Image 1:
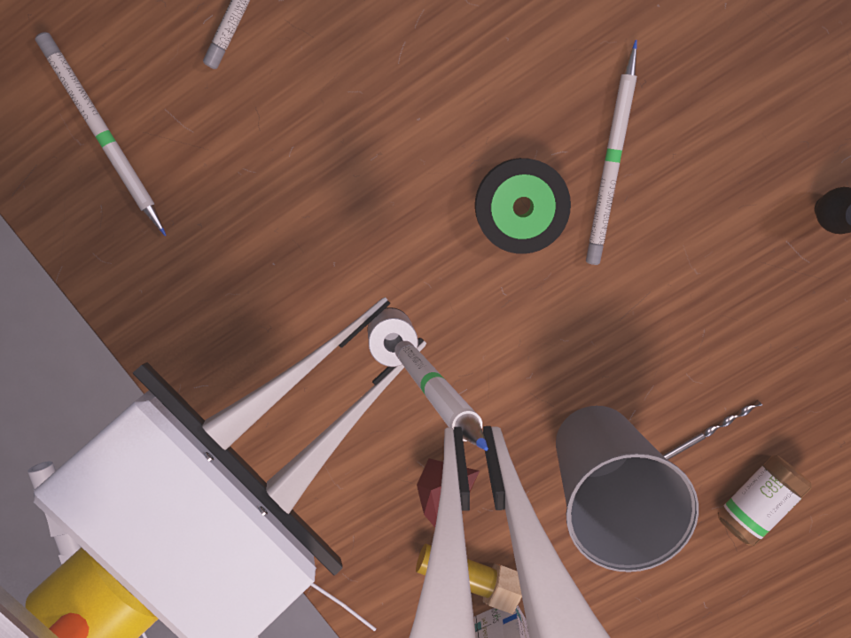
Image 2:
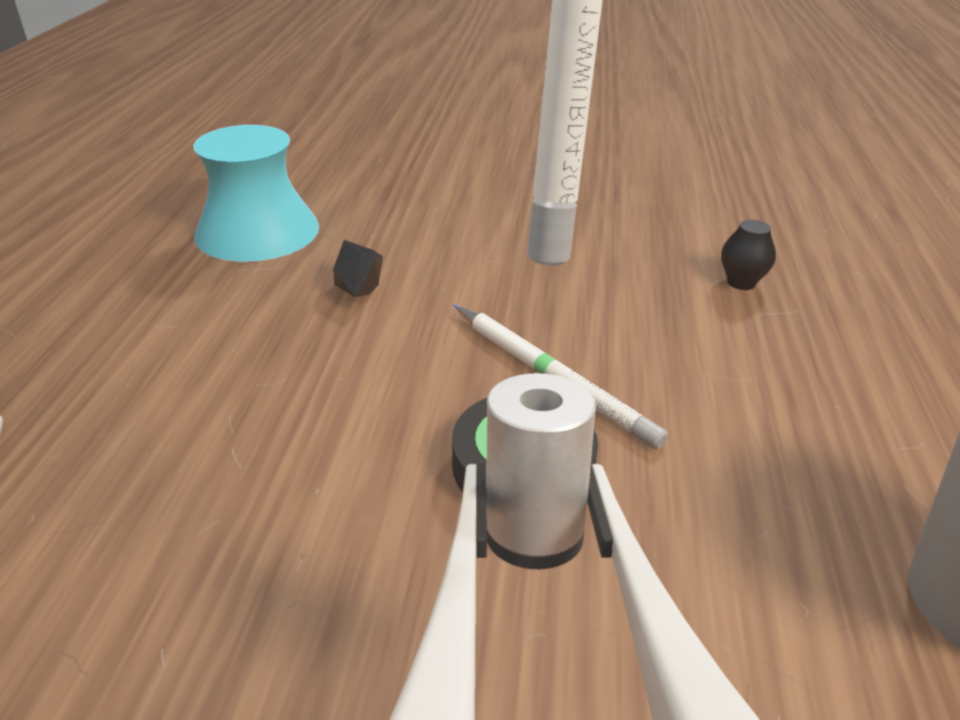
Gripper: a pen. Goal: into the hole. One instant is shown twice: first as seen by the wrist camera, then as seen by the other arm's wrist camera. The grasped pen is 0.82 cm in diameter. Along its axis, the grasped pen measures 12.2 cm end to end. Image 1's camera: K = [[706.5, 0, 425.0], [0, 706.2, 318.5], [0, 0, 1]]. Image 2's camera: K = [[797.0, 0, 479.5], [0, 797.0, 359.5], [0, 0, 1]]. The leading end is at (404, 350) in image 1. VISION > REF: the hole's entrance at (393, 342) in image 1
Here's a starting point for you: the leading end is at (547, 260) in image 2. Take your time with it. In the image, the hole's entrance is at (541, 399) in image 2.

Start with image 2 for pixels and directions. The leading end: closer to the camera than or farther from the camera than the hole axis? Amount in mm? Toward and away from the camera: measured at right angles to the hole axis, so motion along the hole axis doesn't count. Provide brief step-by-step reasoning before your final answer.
Leading end at (547, 260), hole at (541, 399)
Gap along the axis ≈ 28.8 mm
Pushed straight in, it lands at (541, 390)
Its miss has a component of 9.6 px farther from the camera
Scale that way ≈ 2.52 px/mm
Offset = 9.6 / 2.52 = 3.8 mm
Answer: farther, 3.8 mm
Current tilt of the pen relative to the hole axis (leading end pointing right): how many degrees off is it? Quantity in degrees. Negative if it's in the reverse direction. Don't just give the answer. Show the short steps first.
Leading end at (547, 260)
30 mm back along its center line: (566, 96)
If it were straight, that would be at (555, 98)
The difference has a component of 10.4 px right
At about 5.77 px/mm, that's 10.4 / 5.77 = 1.8 mm
Its back end leans asin(1.8 / 30) = 3° that way, so its leading end points left
Answer: -3
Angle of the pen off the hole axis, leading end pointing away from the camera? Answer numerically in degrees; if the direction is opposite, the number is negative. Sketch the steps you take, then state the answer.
Leading end at (547, 260)
30 mm back along its center line: (566, 96)
If it were straight, that would be at (555, 98)
The difference has a component of 2.6 px farther from the camera
At about 1.11 px/mm, that's 2.6 / 1.11 = 2.3 mm
Its back end leans asin(2.3 / 30) = 4° that way, so its leading end points closer to the camera
Answer: -4
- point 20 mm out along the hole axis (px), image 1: (395, 351)
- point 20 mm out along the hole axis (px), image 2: (545, 311)
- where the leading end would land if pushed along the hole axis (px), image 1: (400, 337)
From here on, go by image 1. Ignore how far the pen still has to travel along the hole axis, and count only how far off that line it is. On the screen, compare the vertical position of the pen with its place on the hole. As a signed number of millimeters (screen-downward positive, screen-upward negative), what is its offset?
-2.3 mm
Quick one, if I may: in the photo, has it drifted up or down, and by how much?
Up, 2.3 mm
